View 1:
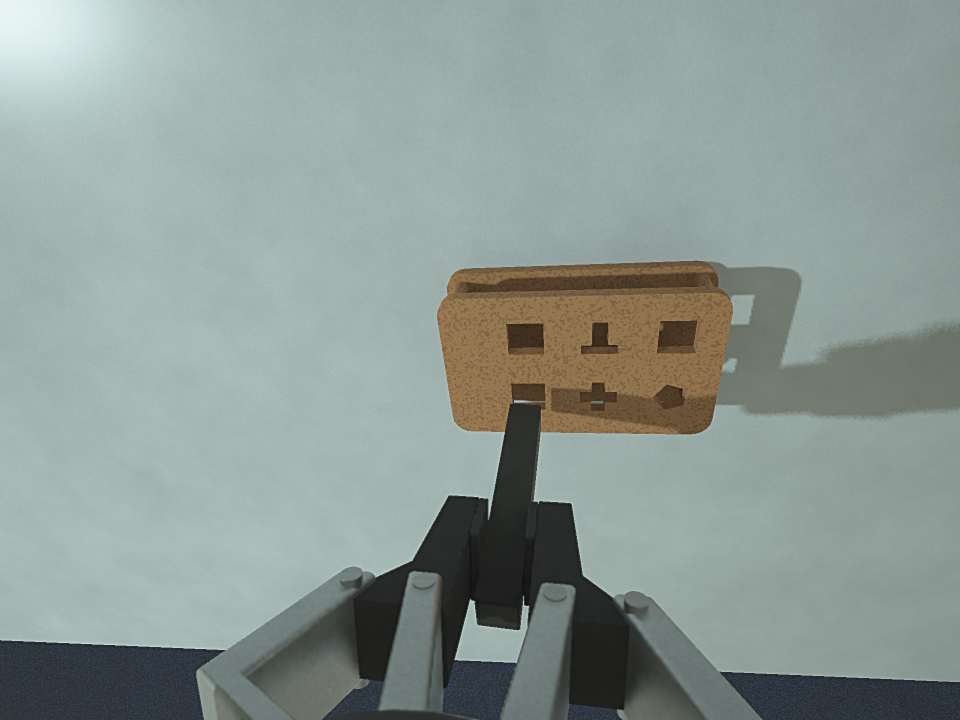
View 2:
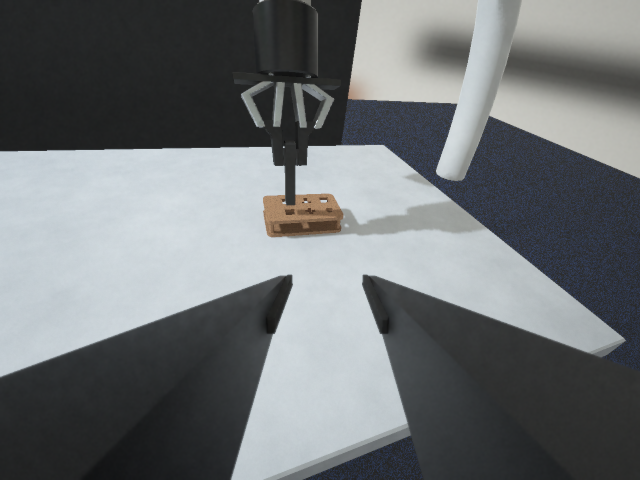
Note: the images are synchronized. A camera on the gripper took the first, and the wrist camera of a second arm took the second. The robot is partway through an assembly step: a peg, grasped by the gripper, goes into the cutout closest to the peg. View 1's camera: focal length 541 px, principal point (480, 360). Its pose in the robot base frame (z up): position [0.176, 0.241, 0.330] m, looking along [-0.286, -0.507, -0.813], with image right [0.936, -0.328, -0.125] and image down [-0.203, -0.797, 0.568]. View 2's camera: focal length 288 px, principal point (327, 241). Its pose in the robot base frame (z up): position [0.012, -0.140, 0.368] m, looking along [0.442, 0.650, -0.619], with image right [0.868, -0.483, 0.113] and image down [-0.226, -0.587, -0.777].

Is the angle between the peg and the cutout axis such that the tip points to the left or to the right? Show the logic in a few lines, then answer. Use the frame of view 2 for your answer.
Tip at (290, 203)
50 mm back along its center line: (290, 163)
If it were straight, that would be at (291, 163)
The difference has a component of 1.7 px to the left
At about 0.95 px/mm, that's 1.7 / 0.95 = 1.8 mm
Its back end leans asin(1.8 / 50) = 2° that way, so its tip points to the right
Answer: Right
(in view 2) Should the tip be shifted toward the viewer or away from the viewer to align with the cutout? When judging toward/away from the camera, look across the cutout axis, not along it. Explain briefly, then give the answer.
View 2: tip at (290, 203), cutout at (290, 212)
View 1: tip at (525, 415), cutout at (528, 396)
Let g be the gap along the axis, d the offset away from view 2's camera, and s the offset to the right in view 2
s ≈ -0.5 mm
In view 2 it looks 10.1 mm out along the axis: 0.84 g + 0.55 d = 10.1
In view 1 it looks 6.4 mm out along the axis: 0.62 g - 0.78 d + 0.06 s = 6.4
Solving: g = 11.5 mm, d = 0.9 mm
Answer: Toward
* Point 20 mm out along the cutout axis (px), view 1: (525, 434)
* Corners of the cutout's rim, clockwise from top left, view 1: (511, 383), (544, 383), (545, 409), (513, 409)
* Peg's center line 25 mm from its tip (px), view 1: (518, 468)
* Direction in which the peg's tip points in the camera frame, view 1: [0.16, -0.57, 0.81]
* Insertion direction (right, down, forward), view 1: [0.13, -0.57, 0.81]
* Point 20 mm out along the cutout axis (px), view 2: (290, 197)
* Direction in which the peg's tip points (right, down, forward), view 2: [-0.08, 0.77, 0.63]
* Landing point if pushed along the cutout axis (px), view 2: (289, 211)
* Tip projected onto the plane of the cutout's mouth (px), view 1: (527, 394)
